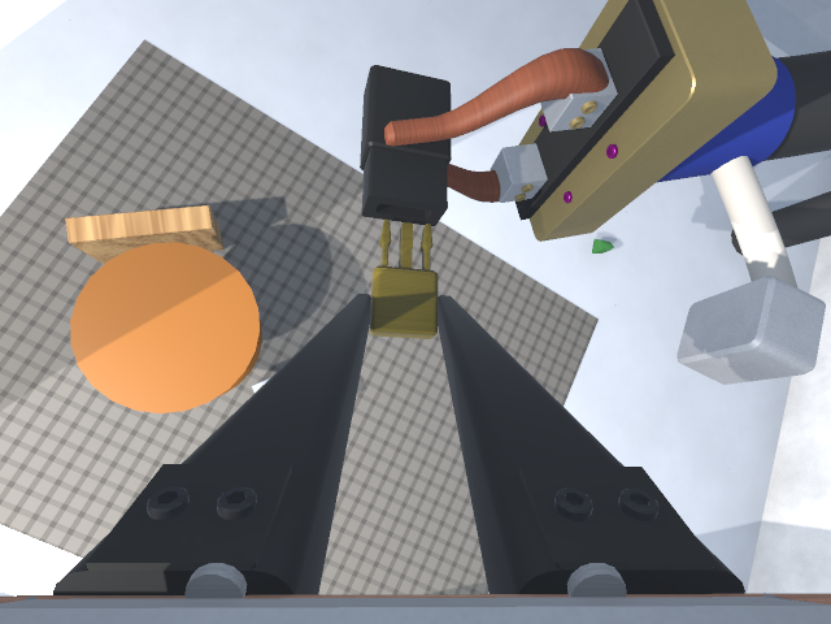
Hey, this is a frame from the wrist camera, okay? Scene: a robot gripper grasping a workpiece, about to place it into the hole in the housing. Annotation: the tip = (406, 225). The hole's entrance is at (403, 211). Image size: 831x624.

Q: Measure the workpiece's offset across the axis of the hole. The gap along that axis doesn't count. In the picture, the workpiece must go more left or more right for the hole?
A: More left
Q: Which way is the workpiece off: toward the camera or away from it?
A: Away from the camera, 5.9 mm.
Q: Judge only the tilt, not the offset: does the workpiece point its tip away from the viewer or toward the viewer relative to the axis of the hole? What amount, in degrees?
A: Toward, 1°
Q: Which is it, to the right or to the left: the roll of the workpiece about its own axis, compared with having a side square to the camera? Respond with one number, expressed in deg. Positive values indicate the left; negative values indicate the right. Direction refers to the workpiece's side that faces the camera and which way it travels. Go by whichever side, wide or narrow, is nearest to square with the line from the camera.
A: -10
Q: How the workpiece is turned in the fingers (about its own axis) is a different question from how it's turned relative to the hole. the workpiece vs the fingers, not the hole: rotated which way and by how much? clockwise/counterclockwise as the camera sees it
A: clockwise, 9°
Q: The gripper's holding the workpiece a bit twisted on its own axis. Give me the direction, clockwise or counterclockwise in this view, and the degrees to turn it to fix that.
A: Counterclockwise, 9°
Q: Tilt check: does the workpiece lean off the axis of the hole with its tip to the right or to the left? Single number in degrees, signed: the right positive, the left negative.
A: 0
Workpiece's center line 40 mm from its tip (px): (403, 332)
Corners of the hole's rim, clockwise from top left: (378, 203), (432, 211), (427, 219), (375, 212)
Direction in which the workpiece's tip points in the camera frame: [0.02, -0.97, 0.26]
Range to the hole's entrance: 17.0 cm
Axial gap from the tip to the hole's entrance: 2.3 mm
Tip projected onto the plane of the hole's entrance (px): (406, 219)
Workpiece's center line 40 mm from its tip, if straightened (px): (404, 331)
